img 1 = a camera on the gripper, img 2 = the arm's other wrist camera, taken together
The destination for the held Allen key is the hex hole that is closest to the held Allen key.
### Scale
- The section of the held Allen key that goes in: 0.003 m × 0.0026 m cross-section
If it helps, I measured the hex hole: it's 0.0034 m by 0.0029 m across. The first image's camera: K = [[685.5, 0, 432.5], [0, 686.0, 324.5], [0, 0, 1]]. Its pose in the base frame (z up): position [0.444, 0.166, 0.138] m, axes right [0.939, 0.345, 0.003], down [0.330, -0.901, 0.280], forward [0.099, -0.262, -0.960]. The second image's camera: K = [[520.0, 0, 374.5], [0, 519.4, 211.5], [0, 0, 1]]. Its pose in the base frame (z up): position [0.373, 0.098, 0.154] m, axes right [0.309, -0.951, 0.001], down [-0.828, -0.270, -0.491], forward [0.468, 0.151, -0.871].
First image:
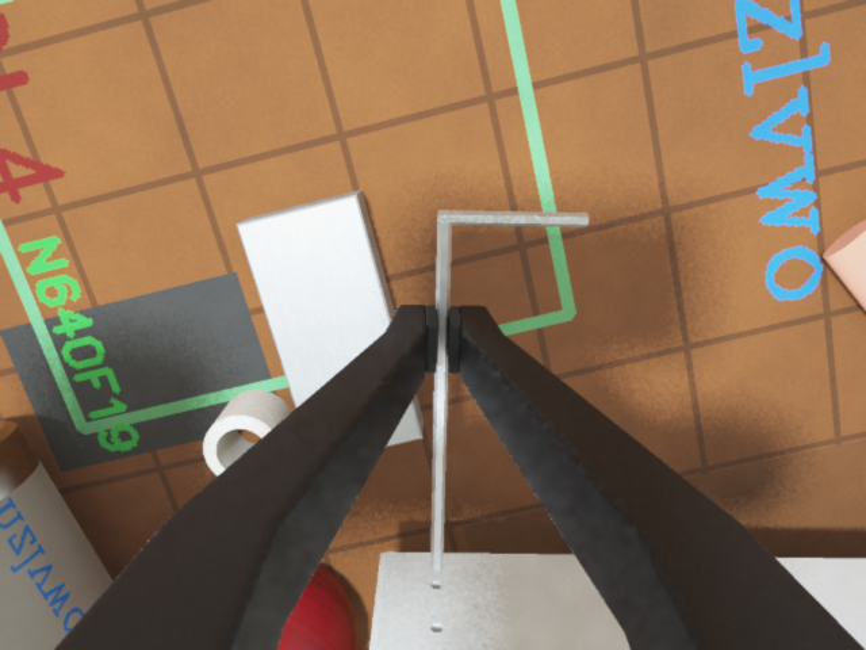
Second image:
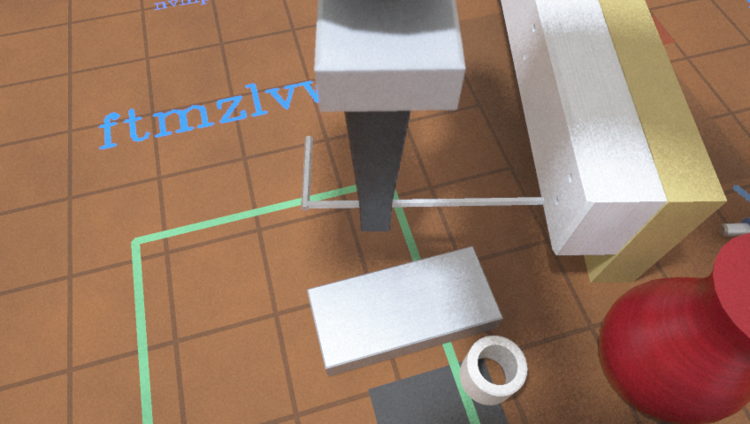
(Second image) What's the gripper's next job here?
It's lined up and straight, so guide it straight in.
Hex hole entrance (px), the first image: (436,585)
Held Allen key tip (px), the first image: (436,568)
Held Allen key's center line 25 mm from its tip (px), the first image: (438,474)
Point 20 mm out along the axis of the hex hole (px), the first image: (438,512)
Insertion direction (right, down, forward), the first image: [-0.02, 0.96, 0.28]
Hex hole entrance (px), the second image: (556,200)
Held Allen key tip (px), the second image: (543,200)
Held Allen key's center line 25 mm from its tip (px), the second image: (472,202)
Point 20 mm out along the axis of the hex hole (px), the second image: (500,201)
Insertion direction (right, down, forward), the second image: [1.00, -0.02, 0.01]
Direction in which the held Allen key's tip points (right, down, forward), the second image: [1.00, -0.02, 0.01]
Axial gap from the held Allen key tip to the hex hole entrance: 4.8 mm
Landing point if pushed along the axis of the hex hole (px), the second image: (556,200)
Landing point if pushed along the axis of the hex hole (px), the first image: (436,585)
